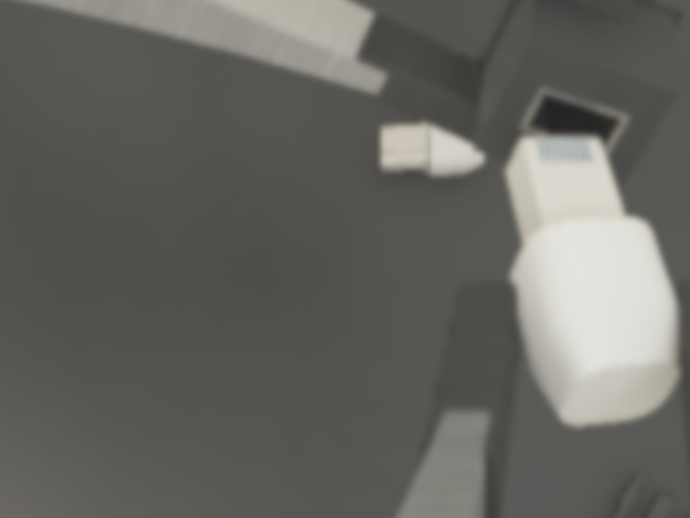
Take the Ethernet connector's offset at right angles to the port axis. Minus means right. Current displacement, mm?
2.8 mm
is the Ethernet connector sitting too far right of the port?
no
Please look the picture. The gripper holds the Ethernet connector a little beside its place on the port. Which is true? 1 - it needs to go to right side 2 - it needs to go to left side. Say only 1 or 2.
1
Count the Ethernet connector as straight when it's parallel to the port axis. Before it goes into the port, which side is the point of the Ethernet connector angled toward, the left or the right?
It's angled toward the left.
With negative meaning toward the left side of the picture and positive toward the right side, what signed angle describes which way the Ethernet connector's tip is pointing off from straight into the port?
-17°
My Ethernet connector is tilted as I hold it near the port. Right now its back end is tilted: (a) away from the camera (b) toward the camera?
a
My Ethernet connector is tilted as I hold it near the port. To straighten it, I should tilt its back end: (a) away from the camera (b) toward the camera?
b
